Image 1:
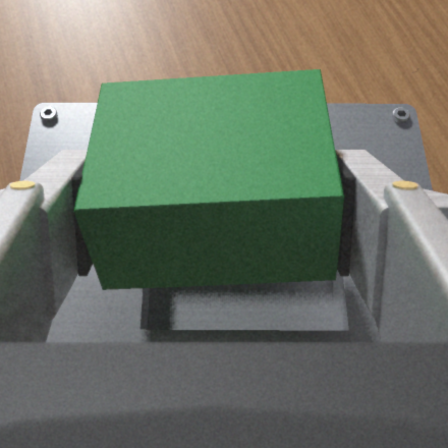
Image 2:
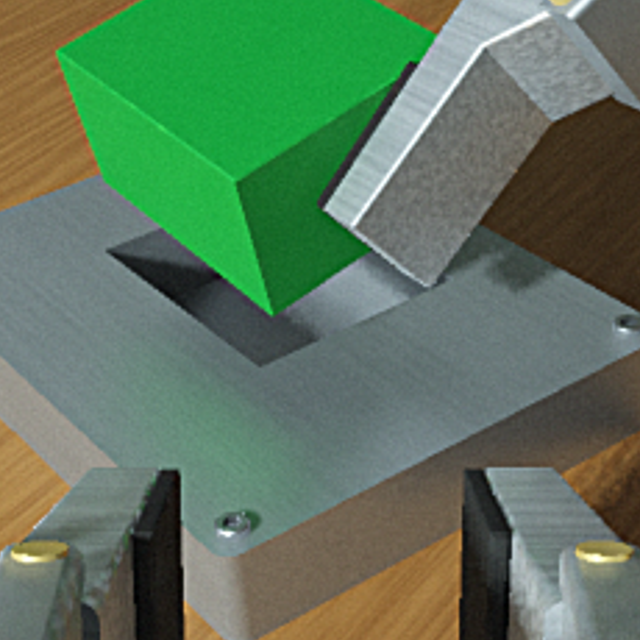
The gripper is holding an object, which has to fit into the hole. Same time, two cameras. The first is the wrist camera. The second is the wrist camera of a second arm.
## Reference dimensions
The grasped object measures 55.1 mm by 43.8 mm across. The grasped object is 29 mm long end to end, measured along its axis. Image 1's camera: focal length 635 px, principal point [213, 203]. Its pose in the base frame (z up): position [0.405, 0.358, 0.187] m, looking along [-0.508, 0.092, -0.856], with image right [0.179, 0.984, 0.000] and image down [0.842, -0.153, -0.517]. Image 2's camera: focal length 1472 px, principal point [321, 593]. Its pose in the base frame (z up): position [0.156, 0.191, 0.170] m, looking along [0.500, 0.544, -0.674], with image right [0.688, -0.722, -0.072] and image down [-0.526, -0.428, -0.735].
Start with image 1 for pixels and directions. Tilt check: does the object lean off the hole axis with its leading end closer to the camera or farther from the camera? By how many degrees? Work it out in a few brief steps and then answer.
Leading end at [218, 216]
20 mm back along its center line: [211, 160]
If it were straight, that would be at [218, 173]
The difference has a component of 14.1 px farther from the camera
At about 3.53 px/mm, that's 14.1 / 3.53 = 4.0 mm
Its top leans asin(4.0 / 20) = 12° that way, so its leading end points closer to the camera
So: Closer, 12°
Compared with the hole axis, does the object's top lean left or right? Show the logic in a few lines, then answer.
Leading end at [218, 216]
20 mm back along its center line: [211, 160]
If it were straight, that would be at [218, 173]
The difference has a component of 8.1 px left
At about 4.27 px/mm, that's 8.1 / 4.27 = 1.9 mm
Its top leans asin(1.9 / 20) = 5° that way, so its leading end points right
So: Left
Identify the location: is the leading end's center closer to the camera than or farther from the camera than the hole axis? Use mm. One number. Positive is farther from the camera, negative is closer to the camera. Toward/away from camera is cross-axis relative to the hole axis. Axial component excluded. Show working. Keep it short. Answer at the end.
Image 1: leading end at [218, 216], hole at [242, 255]
Image 2: leading end at [281, 183], hole at [274, 263]
Let g be the gap along the axis, d the offset away from image 1's camera, and s the offset to the right in image 1
s ≈ -7.2 mm
In image 1 it looks 9.3 mm out along the axis: 0.45 g + 0.89 d + 0.04 s = 9.3
In image 2 it looks 14.0 mm out along the axis: 0.87 g - 0.23 d + 0.44 s = 14.0
Solving: g = 19.9 mm, d = 0.7 mm
So: 0.7
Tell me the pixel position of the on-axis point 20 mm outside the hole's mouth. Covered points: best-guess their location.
[245, 220]
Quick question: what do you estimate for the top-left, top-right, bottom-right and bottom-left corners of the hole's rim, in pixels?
[149, 188], [333, 189], [349, 330], [140, 329]
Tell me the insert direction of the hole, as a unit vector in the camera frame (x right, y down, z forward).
[0.00, 0.52, 0.86]
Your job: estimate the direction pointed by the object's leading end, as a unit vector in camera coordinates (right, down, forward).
[0.08, 0.68, 0.73]
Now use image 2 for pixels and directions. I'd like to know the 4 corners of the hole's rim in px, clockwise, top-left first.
[104, 250], [286, 177], [454, 278], [259, 367]
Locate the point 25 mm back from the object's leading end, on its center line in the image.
[250, 64]
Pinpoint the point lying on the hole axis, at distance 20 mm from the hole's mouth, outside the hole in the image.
[264, 168]
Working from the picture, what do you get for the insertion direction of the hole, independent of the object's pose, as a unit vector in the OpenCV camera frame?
[0.07, 0.74, 0.67]
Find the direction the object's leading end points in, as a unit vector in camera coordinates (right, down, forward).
[0.19, 0.58, 0.79]
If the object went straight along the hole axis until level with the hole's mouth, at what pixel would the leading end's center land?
[290, 280]
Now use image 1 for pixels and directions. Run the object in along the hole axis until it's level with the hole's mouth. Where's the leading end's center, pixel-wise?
[217, 251]
